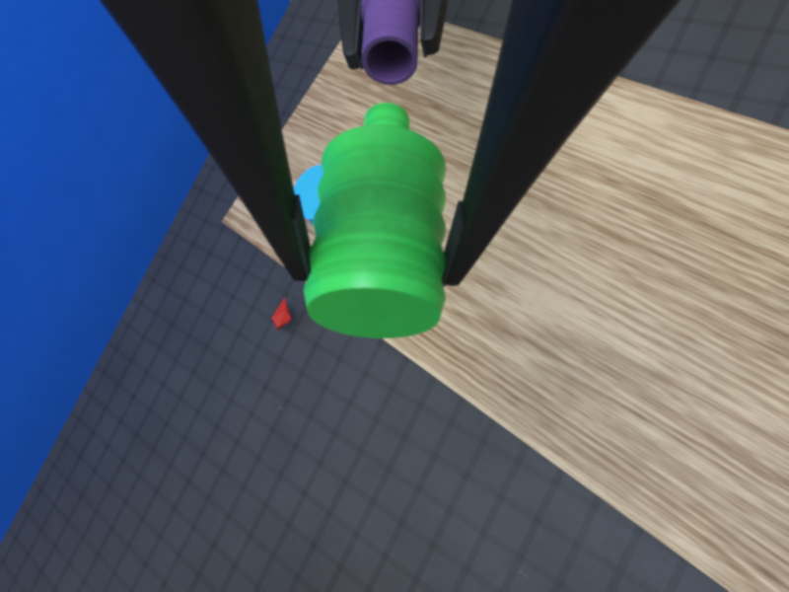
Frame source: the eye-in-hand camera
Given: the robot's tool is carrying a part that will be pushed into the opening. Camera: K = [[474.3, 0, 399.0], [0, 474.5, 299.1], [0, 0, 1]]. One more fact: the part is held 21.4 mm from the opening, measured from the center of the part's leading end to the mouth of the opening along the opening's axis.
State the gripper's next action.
Move the part 4.8 mm toward the camera. Then guide it straight in.
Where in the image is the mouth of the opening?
[389, 61]
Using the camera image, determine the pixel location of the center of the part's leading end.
[387, 119]
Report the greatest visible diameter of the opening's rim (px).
46
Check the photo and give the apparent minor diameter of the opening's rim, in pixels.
39
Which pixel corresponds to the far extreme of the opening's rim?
[388, 80]
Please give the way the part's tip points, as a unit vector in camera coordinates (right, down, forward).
[0.04, -0.91, 0.41]
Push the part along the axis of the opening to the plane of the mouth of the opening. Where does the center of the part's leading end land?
[389, 73]
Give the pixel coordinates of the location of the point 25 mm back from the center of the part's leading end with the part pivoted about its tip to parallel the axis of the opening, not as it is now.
[384, 180]
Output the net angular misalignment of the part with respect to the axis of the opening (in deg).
1
